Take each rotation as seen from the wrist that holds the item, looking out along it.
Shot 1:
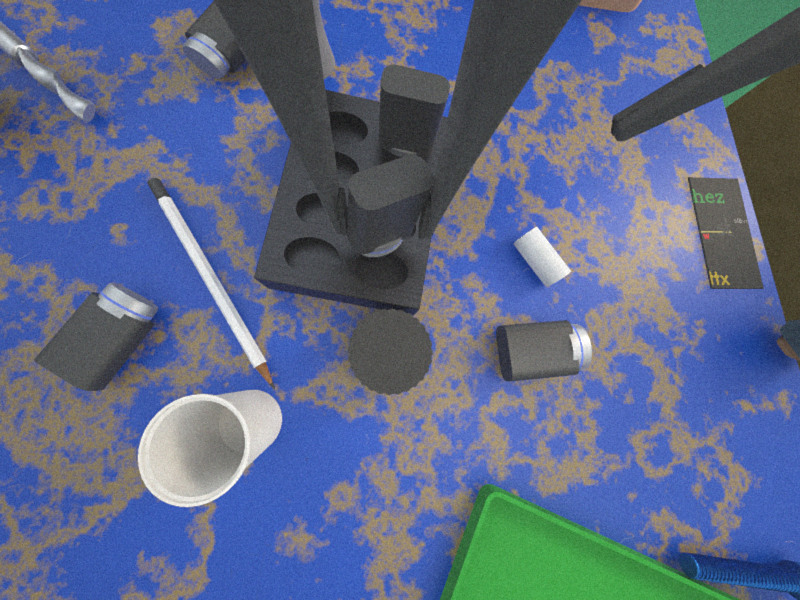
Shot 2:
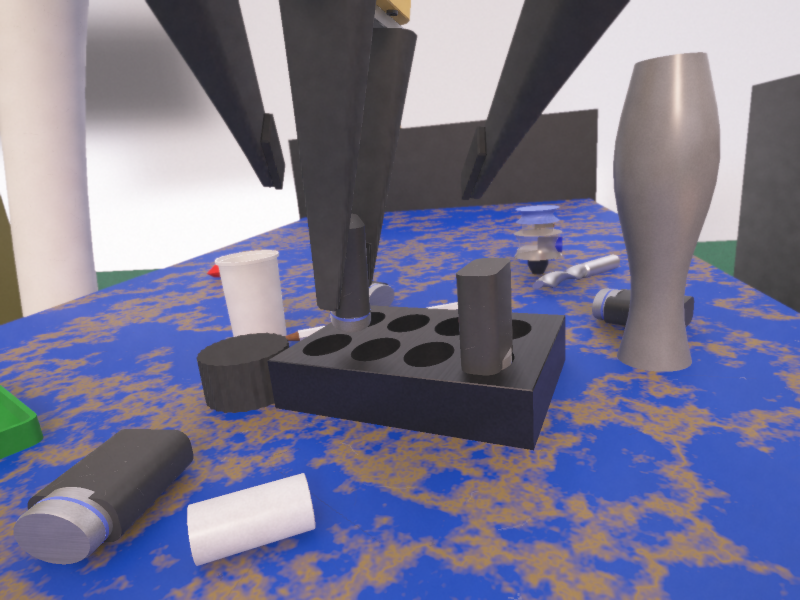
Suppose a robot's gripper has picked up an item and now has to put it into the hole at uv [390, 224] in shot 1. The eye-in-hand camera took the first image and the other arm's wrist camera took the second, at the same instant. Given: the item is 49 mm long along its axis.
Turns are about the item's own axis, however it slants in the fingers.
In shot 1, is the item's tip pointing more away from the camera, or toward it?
away
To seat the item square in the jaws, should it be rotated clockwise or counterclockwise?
clockwise
